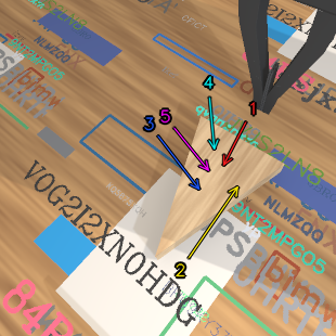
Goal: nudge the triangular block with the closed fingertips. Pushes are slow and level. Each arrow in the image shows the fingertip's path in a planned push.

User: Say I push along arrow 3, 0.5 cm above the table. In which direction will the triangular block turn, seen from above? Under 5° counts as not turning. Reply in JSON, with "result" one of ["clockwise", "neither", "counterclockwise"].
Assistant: {"result": "counterclockwise"}
